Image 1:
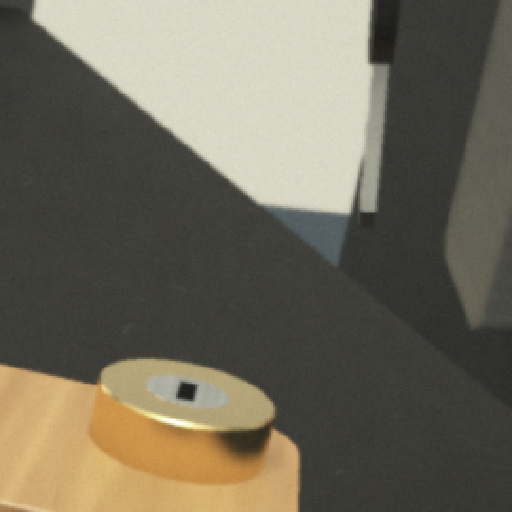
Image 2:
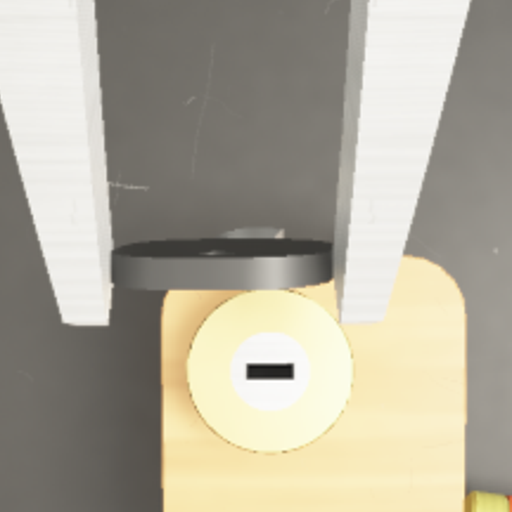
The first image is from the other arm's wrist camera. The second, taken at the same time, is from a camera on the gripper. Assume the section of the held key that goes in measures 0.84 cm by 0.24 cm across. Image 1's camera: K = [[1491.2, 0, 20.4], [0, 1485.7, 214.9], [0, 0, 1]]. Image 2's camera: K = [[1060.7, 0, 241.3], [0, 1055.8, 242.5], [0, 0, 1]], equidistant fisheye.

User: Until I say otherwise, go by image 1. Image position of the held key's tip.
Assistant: (365, 226)
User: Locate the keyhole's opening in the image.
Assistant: (187, 391)
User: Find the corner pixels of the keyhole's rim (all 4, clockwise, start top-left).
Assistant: (180, 380), (198, 384), (194, 402), (175, 398)
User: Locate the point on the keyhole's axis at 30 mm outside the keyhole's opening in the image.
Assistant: (220, 224)
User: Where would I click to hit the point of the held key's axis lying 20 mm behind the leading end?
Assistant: (376, 104)
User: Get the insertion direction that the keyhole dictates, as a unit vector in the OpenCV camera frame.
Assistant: [-0.16, 0.96, 0.24]
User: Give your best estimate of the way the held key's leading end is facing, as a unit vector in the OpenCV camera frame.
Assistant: [-0.05, 0.99, 0.14]
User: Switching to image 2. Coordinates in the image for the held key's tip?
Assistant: (256, 235)
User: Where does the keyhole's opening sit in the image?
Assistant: (270, 371)
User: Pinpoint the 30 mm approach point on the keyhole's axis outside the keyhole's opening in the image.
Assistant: (271, 387)
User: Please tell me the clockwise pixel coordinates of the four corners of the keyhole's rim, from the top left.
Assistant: (244, 362), (295, 362), (295, 379), (245, 380)
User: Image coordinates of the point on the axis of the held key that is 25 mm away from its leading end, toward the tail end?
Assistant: (237, 250)
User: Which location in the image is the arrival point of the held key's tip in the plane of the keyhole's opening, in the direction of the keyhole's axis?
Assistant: (257, 244)
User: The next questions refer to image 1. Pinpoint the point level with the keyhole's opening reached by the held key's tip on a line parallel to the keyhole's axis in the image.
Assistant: (322, 416)
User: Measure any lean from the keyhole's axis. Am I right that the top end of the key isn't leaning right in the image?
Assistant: Yes
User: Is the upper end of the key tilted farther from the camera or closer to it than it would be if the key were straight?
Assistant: farther
